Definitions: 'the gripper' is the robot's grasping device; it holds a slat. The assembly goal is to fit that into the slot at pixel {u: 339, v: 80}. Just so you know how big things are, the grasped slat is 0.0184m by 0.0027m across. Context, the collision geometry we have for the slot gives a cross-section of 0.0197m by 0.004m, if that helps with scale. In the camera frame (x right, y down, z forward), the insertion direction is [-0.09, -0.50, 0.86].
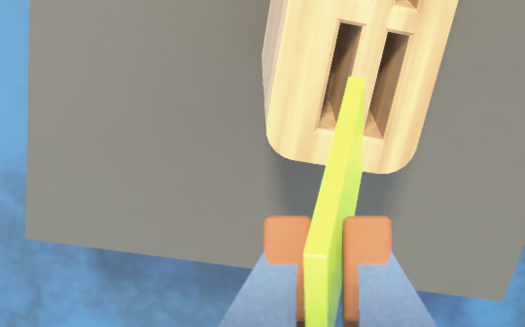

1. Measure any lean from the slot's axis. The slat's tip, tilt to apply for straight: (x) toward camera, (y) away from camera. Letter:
y
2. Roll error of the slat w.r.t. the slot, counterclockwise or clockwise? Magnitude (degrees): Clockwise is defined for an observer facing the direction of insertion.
12 deg counterclockwise
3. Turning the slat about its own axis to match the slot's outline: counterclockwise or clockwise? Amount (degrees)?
12 deg clockwise
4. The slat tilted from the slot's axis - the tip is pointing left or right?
right
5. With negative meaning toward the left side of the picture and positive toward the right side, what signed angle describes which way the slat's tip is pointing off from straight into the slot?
+14°
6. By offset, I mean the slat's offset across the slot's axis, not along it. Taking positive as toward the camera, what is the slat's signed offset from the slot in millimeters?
-6 mm
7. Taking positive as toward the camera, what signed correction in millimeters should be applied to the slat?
+6 mm
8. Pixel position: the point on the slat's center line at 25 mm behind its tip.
(339, 203)
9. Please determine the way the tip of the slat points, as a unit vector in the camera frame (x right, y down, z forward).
[0.13, -0.61, 0.79]
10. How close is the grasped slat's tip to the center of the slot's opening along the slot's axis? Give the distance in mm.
8 mm
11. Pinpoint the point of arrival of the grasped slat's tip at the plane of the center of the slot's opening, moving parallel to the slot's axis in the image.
(350, 111)
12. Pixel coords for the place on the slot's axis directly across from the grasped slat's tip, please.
(344, 93)
